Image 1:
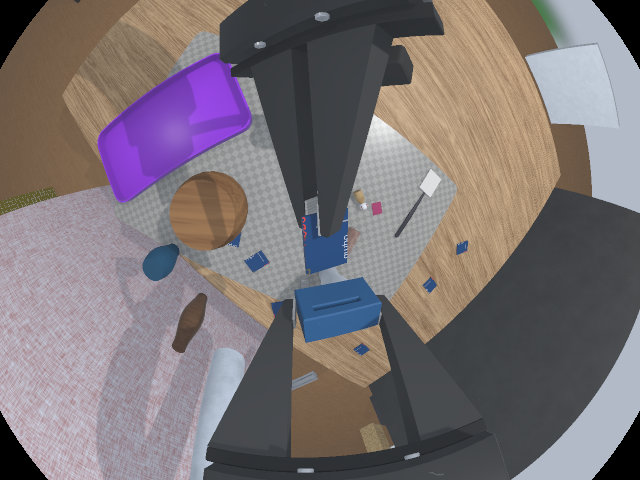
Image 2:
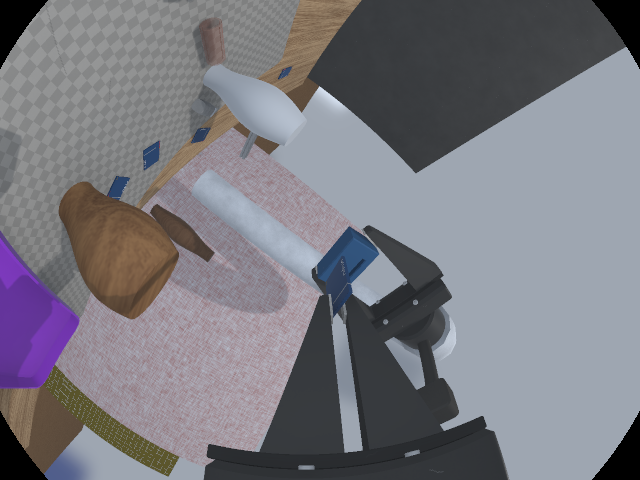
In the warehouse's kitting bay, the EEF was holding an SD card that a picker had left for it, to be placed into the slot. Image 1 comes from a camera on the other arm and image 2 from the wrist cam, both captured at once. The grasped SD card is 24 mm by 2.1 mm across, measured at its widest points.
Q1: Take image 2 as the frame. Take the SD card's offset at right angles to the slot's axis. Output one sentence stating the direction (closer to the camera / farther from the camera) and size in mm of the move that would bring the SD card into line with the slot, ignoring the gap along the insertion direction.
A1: Move it 13.4 mm farther from the camera.
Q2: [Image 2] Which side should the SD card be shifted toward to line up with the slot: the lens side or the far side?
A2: the far side
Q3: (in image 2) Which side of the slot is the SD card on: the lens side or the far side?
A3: the lens side
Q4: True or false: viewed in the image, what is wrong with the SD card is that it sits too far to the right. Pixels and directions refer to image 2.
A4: False
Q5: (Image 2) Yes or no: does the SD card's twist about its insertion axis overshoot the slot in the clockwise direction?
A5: No
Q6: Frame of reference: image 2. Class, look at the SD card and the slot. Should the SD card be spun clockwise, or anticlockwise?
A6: clockwise
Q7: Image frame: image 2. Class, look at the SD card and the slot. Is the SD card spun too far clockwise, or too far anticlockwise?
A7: anticlockwise
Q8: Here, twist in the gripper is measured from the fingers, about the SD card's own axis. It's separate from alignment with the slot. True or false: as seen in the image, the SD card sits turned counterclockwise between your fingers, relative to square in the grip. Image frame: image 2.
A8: False
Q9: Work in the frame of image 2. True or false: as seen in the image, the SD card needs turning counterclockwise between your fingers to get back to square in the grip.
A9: True
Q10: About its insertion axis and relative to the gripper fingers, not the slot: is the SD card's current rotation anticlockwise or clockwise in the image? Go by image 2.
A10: clockwise
